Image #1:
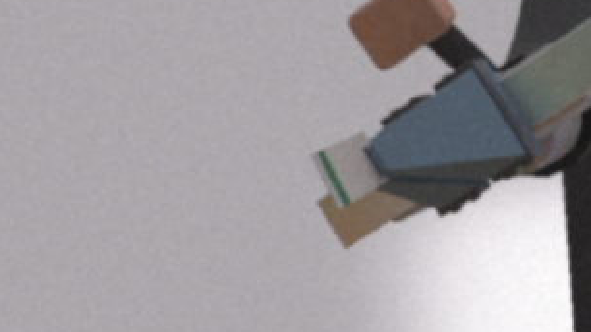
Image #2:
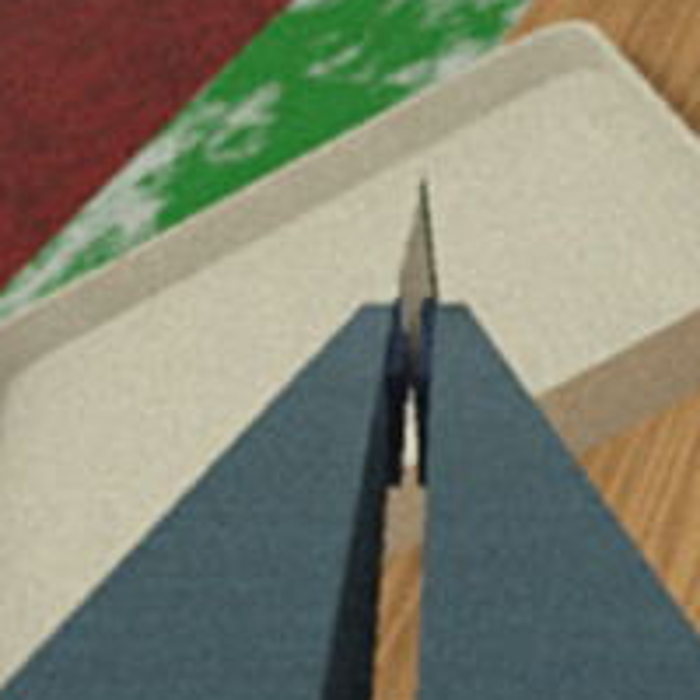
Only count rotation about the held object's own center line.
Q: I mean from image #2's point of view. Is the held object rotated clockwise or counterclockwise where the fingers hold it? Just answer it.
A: Counterclockwise
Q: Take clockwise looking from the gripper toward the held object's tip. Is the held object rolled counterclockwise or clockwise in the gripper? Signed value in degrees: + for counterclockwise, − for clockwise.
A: 6
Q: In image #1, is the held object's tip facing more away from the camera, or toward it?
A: Toward
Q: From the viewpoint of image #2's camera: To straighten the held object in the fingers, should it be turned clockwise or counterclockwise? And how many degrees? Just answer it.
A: 6° clockwise
